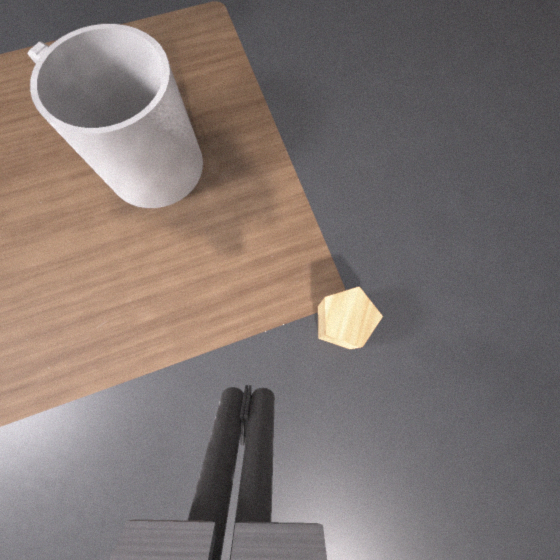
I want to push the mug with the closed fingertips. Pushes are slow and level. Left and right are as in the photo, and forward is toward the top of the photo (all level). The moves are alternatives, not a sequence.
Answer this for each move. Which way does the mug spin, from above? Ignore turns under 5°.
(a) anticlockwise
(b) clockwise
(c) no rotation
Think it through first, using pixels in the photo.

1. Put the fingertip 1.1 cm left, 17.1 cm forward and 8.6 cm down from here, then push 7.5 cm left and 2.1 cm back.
Center of mass: [130, 131]
Path: [249, 153] to [150, 176]
Looking along the push, its line passes 2.2 cm left of the center of mass.
Pushing on the left turns it clockwise.
Answer: b

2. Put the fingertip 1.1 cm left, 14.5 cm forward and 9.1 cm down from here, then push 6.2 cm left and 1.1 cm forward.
Center of mass: [130, 131]
Path: [249, 186] to [169, 173]
Looking along the push, its line passes 1.1 cm left of the center of mass.
Pushing on the left turns it clockwise.
Answer: b
